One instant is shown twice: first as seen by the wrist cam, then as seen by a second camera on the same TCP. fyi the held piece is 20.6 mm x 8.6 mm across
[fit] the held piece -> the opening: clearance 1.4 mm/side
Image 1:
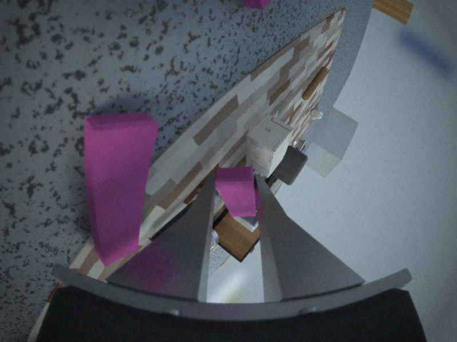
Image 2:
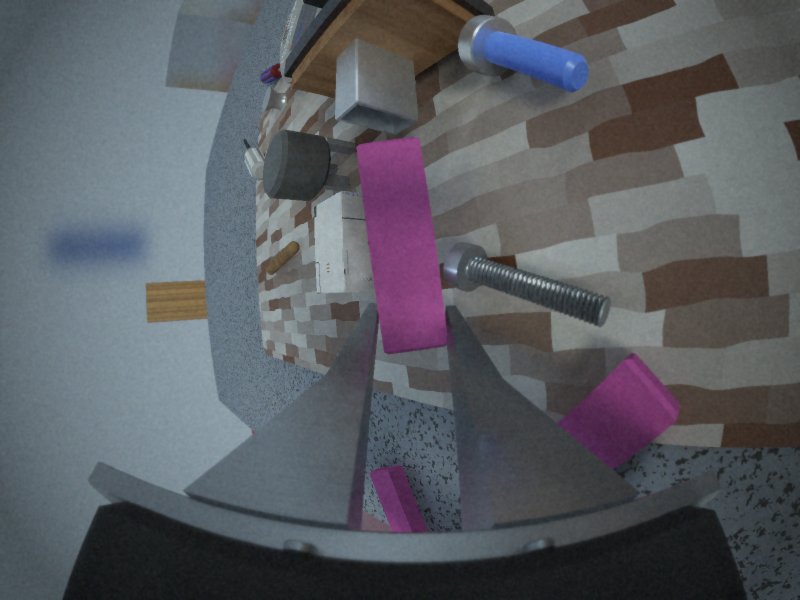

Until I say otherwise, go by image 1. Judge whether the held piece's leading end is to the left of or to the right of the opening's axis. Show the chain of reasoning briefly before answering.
Tip at [243, 212], opening at [247, 213]
Gap along the axis ≈ 10.7 mm
Pushed straight in, it lands at [243, 215]
Its miss has a component of 3.7 px left
Scale that way ≈ 1.1 px/mm
Offset = 3.7 / 1.1 = 3.4 mm
Answer: left
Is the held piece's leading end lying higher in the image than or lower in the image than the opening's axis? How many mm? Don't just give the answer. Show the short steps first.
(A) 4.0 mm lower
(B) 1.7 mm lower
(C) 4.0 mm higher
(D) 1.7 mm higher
Tip at [243, 212], opening at [247, 213]
Gap along the axis ≈ 10.7 mm
Pushed straight in, it lands at [243, 215]
Its miss has a component of 1.8 px toward the bottom of the picture
Scale that way ≈ 1.06 px/mm
Offset = 1.8 / 1.06 = 1.7 mm
Answer: B
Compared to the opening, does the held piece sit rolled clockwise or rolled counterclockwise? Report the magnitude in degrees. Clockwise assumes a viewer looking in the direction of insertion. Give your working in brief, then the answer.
Across its tip, its midline runs from [233, 212] to [254, 211]
Matched to the opening, that would run from [235, 206] to [252, 218]
So it's rolled about 39° counterclockwise
Answer: 39° counterclockwise
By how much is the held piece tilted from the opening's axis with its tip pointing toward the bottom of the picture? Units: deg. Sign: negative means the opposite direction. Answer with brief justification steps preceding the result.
Tip at [243, 212]
50 mm back along its center line: [237, 188]
If it were straight, that would be at [244, 191]
The difference has a component of 3.7 px toward the top of the picture
At about 1.52 px/mm, that's 3.7 / 1.52 = 2.4 mm
Its back end leans asin(2.4 / 50) = 3° that way, so its tip points toward the bottom of the picture
Answer: 3
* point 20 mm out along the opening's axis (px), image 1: [247, 207]
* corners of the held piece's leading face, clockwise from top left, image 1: [233, 208], [254, 208], [254, 215], [233, 215]
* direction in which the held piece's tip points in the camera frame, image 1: [0.15, 0.52, 0.84]
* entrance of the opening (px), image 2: [377, 119]
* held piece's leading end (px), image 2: [387, 143]
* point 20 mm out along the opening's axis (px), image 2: [379, 171]
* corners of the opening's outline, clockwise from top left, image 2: [340, 119], [357, 104], [413, 121], [394, 133]
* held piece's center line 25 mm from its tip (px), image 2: [397, 214]
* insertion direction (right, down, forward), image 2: [-0.05, -1.00, -0.01]
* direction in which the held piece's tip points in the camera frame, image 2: [-0.14, -0.99, -0.06]
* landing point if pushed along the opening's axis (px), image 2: [386, 116]
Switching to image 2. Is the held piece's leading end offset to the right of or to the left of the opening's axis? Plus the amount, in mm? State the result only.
3.2 mm right
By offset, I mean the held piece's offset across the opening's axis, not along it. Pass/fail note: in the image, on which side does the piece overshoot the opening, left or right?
Right
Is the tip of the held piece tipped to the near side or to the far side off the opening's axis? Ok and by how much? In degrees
3° to the near side
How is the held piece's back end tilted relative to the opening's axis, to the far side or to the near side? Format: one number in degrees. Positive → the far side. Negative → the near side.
3
